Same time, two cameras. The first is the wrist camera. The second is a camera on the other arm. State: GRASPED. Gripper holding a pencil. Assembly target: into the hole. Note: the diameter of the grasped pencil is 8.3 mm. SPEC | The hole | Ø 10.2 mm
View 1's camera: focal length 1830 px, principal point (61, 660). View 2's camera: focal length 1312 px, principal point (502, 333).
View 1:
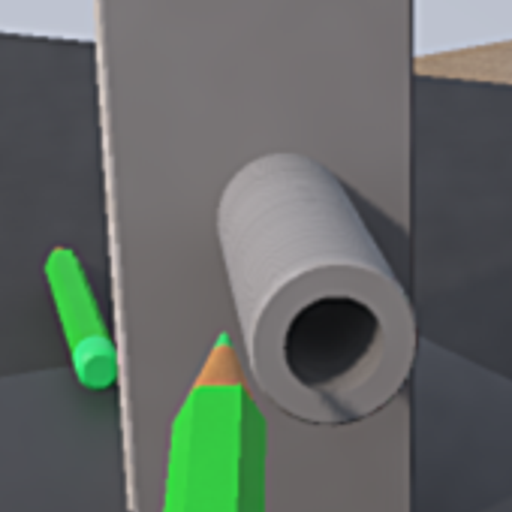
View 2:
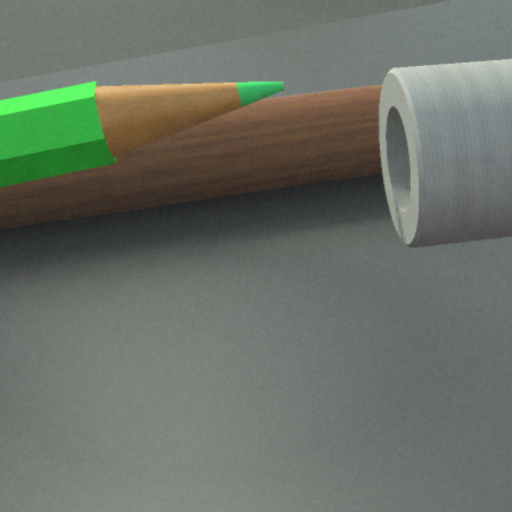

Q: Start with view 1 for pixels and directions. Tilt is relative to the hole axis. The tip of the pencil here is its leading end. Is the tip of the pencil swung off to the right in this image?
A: Yes.
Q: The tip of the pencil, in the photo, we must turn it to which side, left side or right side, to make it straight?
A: left
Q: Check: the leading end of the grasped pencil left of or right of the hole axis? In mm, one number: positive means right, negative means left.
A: -10
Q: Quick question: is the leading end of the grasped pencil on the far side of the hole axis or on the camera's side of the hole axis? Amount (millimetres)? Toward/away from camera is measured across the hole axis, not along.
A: 7 mm to the camera's side
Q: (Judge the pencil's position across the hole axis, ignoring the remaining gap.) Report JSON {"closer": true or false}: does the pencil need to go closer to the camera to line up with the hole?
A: {"closer": false}
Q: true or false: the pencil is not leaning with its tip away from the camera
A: true
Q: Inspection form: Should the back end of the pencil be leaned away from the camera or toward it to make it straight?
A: The back end should be leaned 8° toward the camera.
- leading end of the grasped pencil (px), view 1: (224, 337)
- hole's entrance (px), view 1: (333, 345)
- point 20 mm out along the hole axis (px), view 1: (357, 402)
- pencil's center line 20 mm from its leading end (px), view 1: (219, 432)
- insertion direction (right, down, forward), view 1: [0.03, -0.42, 0.91]
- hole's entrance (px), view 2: (397, 159)
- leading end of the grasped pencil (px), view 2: (283, 85)
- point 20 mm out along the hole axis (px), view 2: (188, 179)
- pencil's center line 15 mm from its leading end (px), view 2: (134, 116)
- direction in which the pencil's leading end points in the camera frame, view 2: [0.97, -0.22, 0.11]
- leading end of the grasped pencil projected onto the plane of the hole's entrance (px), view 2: (371, 78)
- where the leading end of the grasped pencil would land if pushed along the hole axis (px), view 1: (219, 314)
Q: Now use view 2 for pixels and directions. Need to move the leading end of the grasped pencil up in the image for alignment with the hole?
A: no
